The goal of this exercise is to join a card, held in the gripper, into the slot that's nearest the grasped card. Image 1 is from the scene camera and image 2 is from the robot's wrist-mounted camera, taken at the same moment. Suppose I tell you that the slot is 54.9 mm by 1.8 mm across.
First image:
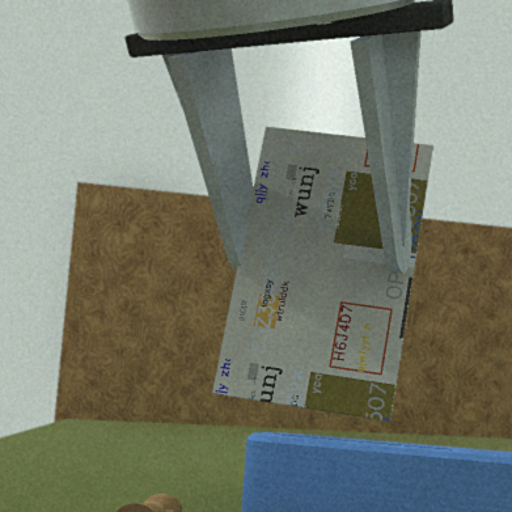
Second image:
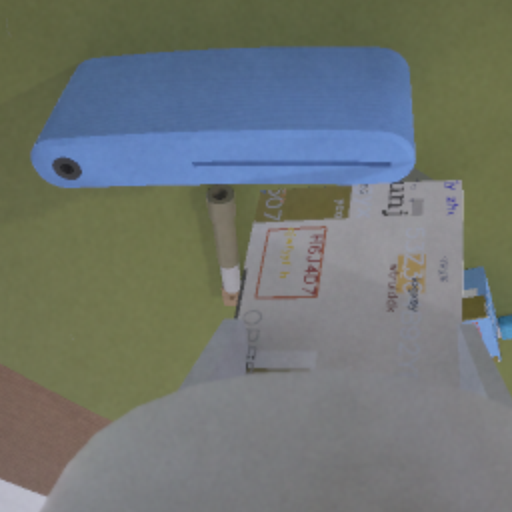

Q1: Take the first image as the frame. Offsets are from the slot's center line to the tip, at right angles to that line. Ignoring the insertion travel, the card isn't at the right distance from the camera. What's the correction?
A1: Bring it closer to the camera.
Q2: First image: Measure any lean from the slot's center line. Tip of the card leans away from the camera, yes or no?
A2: No
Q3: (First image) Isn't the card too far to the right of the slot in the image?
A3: No
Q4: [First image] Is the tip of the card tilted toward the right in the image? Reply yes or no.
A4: no
